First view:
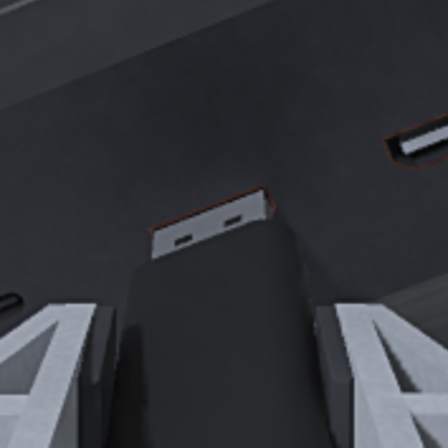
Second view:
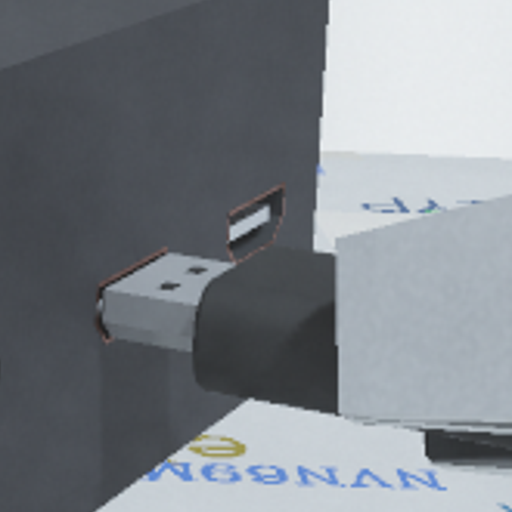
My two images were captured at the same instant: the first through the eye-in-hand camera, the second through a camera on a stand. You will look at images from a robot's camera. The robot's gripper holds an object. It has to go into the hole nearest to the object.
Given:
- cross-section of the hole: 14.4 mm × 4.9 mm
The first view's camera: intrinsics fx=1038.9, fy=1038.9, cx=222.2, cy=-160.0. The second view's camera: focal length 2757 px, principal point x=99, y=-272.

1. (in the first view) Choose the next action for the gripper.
It's lined up and straight, so guide it straight in.
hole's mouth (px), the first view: x=215, y=225
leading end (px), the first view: x=216, y=225
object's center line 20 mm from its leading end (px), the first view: x=215, y=339
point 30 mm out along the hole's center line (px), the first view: x=215, y=413
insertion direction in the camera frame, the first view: [-0.01, -0.21, 0.98]
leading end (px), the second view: x=133, y=296
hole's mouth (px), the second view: x=131, y=296
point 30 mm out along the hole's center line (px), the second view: x=480, y=358
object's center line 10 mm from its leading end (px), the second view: x=245, y=316
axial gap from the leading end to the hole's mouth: 0 mm
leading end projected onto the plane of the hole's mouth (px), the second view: x=132, y=296
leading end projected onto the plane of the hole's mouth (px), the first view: x=216, y=224
